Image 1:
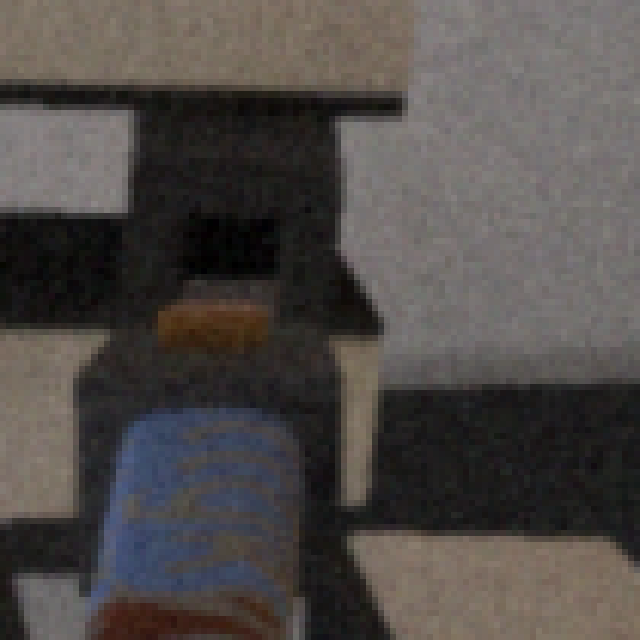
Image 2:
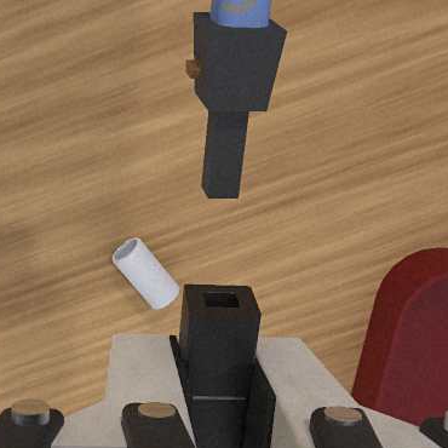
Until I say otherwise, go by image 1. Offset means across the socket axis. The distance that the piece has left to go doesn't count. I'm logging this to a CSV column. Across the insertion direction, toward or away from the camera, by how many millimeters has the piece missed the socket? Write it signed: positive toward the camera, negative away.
2.0
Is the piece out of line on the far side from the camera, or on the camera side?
On the camera side, 2.0 mm.
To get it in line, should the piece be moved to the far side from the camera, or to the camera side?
To the far side from the camera, 2.0 mm.
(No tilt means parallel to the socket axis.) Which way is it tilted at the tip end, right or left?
right
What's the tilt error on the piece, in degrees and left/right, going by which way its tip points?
2.4° right
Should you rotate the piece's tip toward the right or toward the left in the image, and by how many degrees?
Toward the left, 2.4°
